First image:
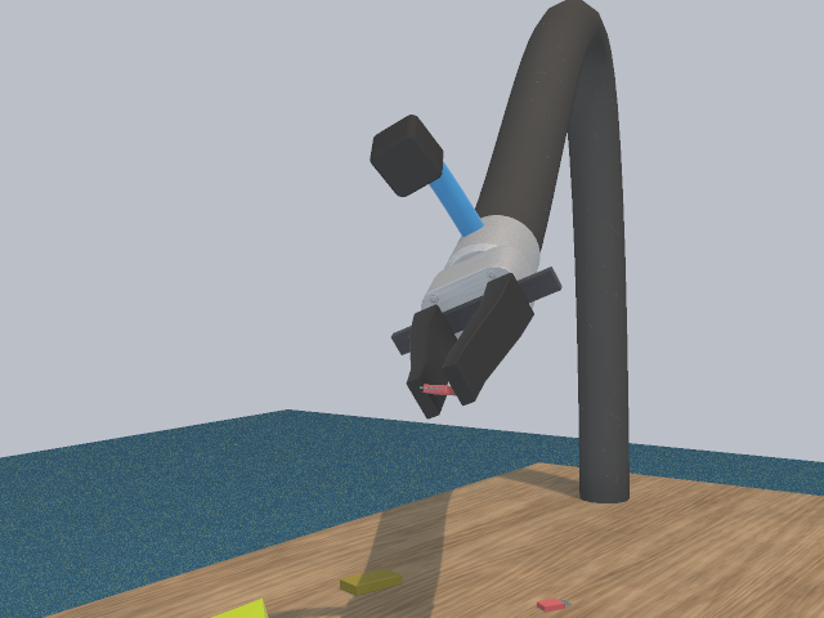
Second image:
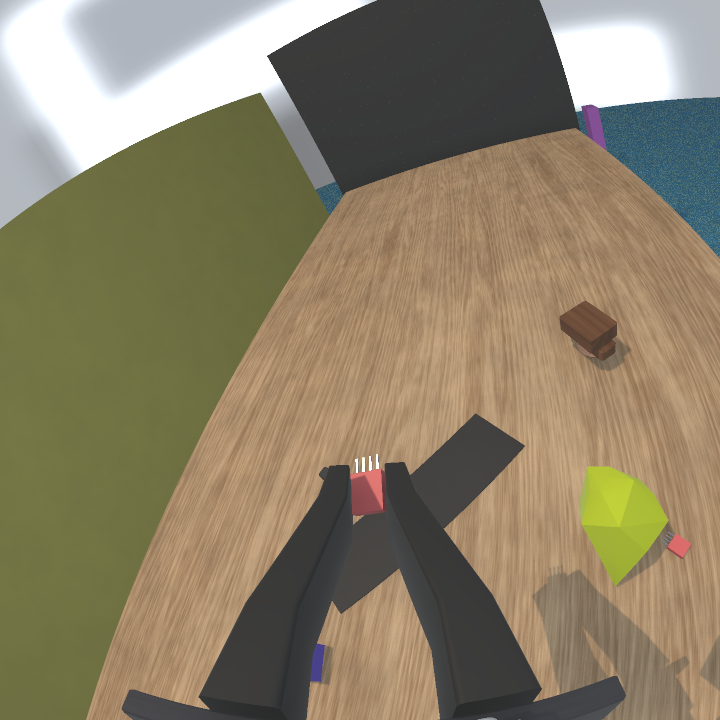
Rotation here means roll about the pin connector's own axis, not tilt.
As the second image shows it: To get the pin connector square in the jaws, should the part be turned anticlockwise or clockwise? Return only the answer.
clockwise

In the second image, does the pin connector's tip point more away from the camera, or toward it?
away

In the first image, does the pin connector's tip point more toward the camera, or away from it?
toward

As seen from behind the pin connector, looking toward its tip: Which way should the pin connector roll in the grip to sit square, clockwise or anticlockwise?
clockwise

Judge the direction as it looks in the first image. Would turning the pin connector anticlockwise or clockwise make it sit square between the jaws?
anticlockwise
